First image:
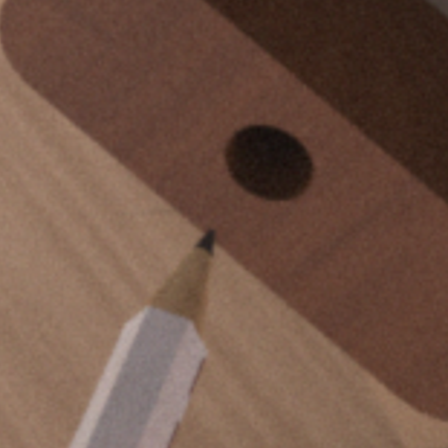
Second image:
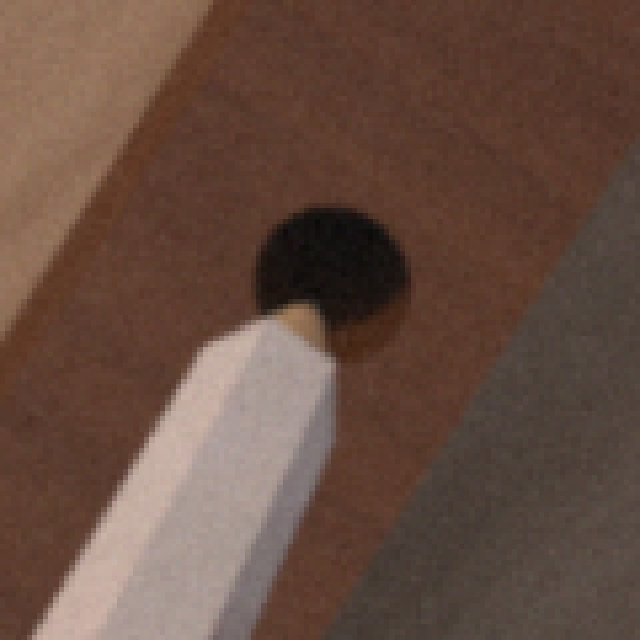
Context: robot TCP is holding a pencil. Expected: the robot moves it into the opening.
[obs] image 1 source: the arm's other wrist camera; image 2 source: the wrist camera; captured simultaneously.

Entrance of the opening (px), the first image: (268, 163)
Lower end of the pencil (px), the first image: (211, 231)
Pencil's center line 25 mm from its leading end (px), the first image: (127, 429)
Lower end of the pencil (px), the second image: (312, 307)
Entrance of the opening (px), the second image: (332, 284)
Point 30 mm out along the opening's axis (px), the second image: (309, 485)
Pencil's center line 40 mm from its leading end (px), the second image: (166, 596)
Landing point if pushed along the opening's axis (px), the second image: (321, 238)
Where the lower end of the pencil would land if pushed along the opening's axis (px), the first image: (242, 161)
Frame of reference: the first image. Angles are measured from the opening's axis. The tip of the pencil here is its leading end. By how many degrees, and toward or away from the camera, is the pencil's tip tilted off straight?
7 degrees, toward the camera.
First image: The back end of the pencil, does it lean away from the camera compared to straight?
Yes
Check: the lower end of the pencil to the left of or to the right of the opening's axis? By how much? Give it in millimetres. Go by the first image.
Left, 3 mm
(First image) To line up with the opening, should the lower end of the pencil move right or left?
Right
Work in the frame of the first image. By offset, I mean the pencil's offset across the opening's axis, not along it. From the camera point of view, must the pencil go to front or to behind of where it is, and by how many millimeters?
To front, 1 mm
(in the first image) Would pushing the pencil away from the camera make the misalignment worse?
Yes
